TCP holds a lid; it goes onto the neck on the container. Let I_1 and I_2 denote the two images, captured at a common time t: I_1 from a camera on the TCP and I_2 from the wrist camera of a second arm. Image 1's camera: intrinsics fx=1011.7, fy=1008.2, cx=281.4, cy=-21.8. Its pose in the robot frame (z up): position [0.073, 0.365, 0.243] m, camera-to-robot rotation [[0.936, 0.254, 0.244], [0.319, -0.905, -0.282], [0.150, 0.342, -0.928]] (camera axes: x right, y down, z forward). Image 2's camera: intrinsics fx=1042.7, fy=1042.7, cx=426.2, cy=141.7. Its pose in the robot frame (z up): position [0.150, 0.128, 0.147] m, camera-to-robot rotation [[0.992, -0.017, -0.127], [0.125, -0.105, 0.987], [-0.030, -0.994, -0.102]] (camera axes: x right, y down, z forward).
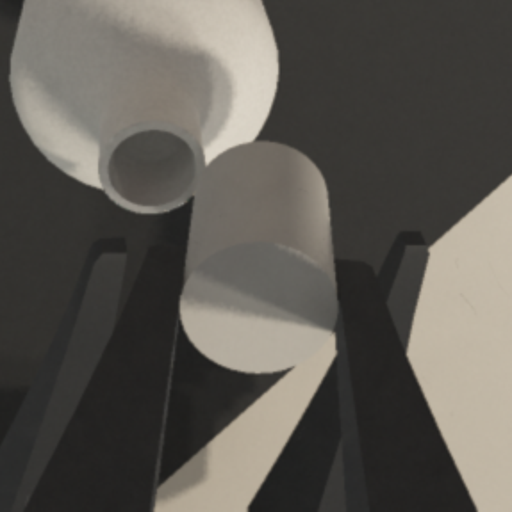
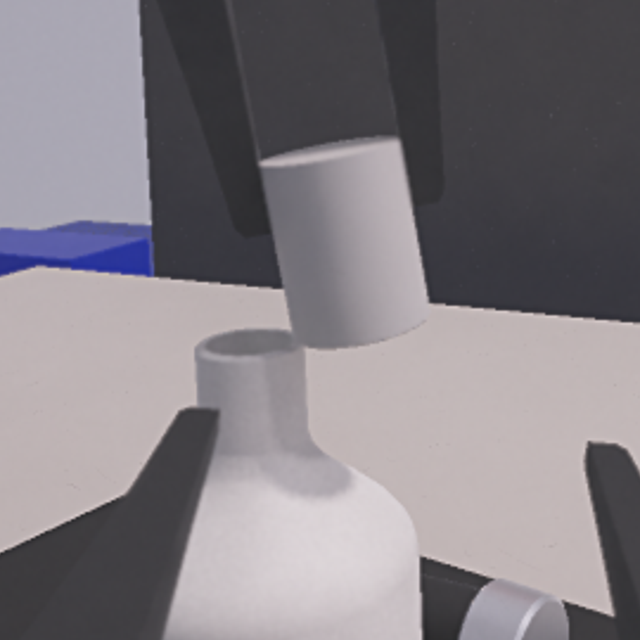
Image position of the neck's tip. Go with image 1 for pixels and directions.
(152, 168)
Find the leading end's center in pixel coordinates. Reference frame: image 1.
(261, 199)
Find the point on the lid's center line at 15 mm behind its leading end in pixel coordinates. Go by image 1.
(260, 253)
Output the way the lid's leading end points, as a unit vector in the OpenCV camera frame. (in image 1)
[-0.01, -0.34, 0.94]
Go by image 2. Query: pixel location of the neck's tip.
(249, 342)
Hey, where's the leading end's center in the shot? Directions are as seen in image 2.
(362, 325)
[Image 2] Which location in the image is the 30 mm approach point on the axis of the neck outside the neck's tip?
(240, 154)
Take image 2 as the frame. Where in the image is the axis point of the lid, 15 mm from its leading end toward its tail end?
(344, 232)
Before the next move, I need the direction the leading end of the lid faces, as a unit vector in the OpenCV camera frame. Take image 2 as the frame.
[0.17, 0.98, 0.12]
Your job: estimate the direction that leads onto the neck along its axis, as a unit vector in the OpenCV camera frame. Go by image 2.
[0.03, 0.99, 0.10]
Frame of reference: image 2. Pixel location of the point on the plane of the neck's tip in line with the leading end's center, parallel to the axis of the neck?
(362, 342)
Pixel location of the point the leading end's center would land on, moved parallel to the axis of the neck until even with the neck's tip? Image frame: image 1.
(258, 189)
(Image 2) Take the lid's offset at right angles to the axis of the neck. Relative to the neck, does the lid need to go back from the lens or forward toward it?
Back from the lens, 4 mm.
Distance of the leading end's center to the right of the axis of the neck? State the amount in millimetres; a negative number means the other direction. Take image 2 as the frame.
18
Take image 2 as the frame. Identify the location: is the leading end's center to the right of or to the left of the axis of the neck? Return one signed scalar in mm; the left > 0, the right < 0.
-18
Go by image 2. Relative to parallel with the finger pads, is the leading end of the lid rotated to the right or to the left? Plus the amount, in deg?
0.0°
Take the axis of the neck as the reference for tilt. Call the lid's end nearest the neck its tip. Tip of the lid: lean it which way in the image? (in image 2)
Left
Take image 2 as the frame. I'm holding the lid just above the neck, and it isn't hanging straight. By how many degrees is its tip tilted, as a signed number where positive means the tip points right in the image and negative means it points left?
8.1°
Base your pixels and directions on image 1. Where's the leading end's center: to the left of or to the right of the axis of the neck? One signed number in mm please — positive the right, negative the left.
17
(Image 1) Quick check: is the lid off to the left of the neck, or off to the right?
It's off to the right.
